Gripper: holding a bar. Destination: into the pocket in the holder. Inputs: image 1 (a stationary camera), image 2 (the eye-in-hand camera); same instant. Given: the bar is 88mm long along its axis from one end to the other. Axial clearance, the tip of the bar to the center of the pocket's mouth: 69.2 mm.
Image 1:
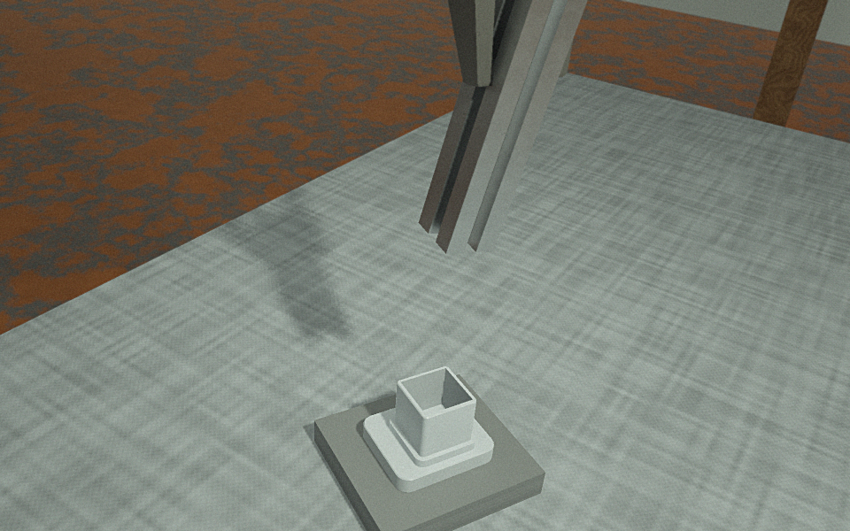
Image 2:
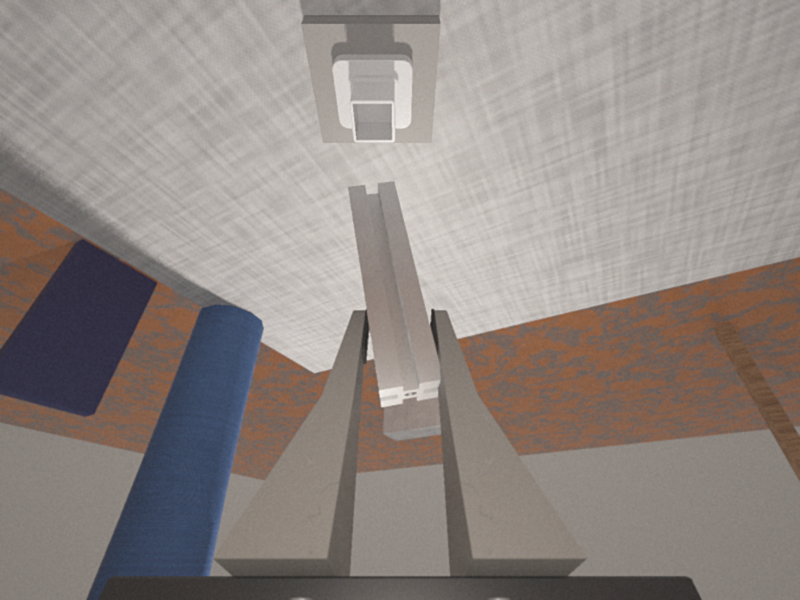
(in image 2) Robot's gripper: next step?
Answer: Tilt the bar's back end 11° left and 4° toward the camera, pivoting on its tip. Move the bar 2.4 mm left and 2.4 mm away from the camera. Then guide it straight in.
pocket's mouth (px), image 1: (436, 390)
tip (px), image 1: (455, 236)
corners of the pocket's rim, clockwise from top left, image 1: (400, 382), (445, 368), (473, 399), (426, 415)
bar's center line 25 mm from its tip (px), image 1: (476, 174)
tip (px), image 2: (372, 201)
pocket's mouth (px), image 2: (373, 122)
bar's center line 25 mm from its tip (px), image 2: (381, 244)
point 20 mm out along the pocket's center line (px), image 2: (371, 142)
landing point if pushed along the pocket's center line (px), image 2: (377, 119)
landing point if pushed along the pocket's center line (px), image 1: (439, 385)
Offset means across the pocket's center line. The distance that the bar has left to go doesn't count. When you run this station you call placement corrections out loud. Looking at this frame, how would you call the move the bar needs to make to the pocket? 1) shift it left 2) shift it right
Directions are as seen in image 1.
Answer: 1
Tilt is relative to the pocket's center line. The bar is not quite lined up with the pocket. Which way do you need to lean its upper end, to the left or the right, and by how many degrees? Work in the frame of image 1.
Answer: To the left, 11°
